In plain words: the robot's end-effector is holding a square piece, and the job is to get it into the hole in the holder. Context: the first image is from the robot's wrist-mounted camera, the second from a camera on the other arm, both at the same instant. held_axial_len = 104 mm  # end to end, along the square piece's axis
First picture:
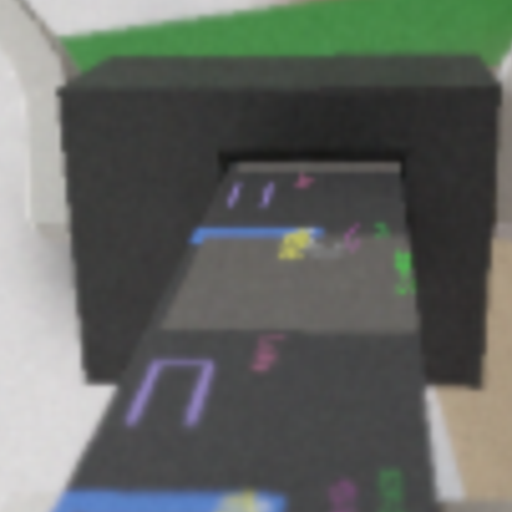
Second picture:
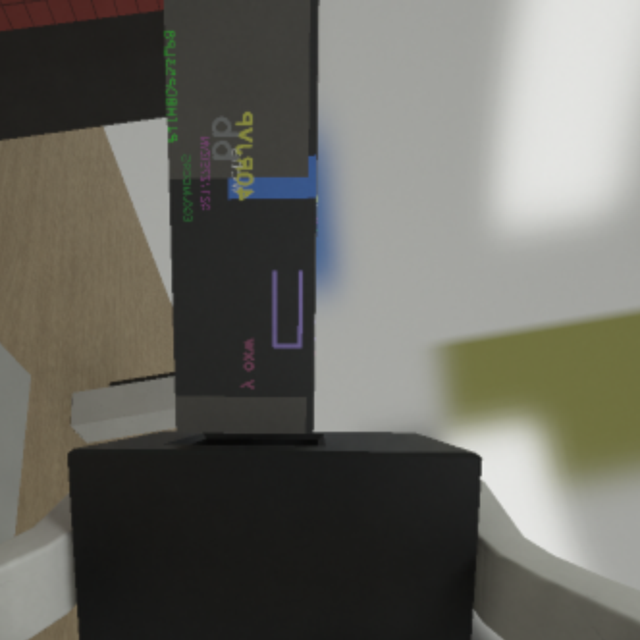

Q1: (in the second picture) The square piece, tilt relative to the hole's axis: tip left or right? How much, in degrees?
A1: 0 degrees
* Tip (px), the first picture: [315, 244]
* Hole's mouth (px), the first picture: [316, 246]
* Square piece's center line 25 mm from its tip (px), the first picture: [306, 307]
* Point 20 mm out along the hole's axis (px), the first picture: [309, 294]
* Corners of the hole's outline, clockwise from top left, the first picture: [227, 158], [406, 157], [401, 329], [232, 327]
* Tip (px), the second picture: [253, 429]
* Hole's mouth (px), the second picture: [254, 438]
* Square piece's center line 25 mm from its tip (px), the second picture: [252, 272]
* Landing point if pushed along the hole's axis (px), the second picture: [253, 438]
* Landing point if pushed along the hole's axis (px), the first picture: [316, 241]
